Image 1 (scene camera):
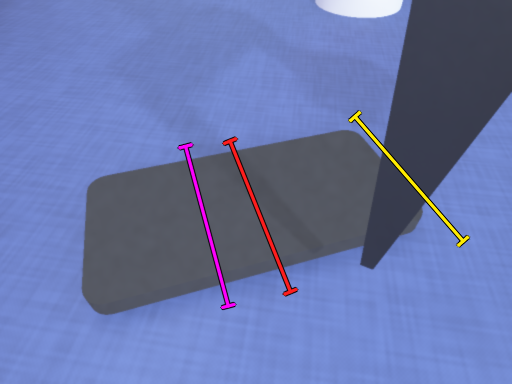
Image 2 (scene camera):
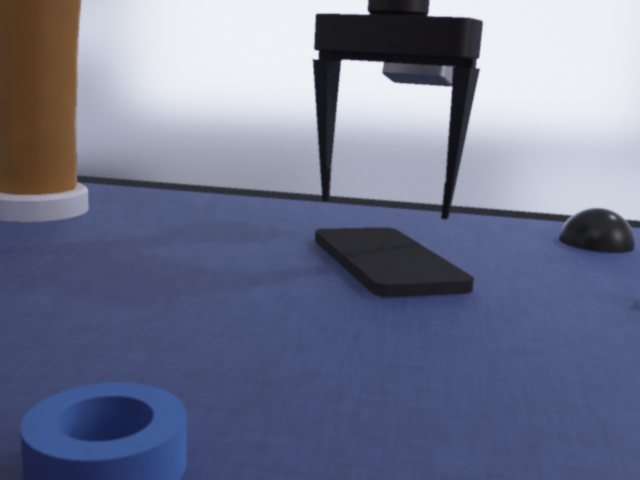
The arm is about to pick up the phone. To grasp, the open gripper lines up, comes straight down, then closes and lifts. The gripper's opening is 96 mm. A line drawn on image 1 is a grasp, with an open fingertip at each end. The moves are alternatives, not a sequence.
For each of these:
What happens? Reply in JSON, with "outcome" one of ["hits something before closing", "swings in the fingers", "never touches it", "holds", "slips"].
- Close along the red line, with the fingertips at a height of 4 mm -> {"outcome": "holds"}
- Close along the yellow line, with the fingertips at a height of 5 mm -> {"outcome": "never touches it"}
